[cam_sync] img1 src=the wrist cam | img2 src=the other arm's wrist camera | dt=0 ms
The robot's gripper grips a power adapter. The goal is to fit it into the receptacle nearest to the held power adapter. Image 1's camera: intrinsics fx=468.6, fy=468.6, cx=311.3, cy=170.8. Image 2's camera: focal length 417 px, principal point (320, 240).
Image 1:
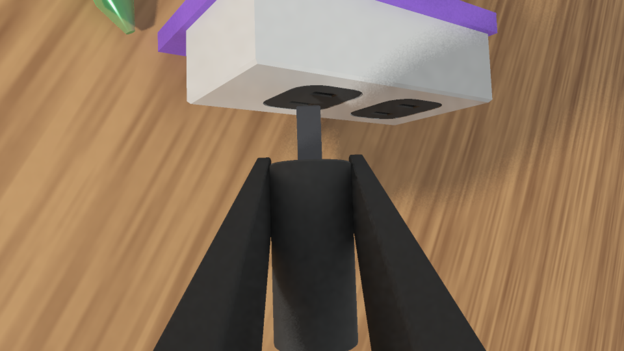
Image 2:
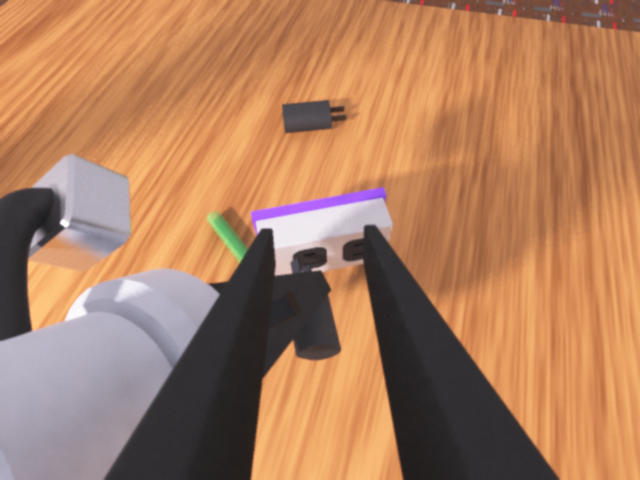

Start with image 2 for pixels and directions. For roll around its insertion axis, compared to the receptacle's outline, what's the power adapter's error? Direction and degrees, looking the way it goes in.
Counterclockwise 34°

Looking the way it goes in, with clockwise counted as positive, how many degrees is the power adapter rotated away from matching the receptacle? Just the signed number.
-34

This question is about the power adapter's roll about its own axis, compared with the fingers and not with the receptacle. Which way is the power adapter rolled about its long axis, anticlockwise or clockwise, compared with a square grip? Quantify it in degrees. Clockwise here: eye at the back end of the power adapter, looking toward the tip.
0°

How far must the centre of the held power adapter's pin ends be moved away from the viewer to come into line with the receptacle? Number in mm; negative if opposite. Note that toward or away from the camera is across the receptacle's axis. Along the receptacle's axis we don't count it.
9

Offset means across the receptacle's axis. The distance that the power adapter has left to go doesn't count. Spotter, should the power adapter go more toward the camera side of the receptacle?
No
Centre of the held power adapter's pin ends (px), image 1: (308, 111)
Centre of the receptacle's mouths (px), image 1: (311, 99)
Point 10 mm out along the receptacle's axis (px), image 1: (312, 132)
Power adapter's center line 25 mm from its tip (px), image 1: (311, 201)
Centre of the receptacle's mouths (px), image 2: (310, 259)
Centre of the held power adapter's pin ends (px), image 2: (300, 262)
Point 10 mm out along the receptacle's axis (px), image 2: (313, 272)
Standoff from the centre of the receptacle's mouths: 6 mm
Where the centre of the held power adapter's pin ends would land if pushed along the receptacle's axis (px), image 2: (298, 255)
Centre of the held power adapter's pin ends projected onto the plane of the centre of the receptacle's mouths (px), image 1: (307, 89)
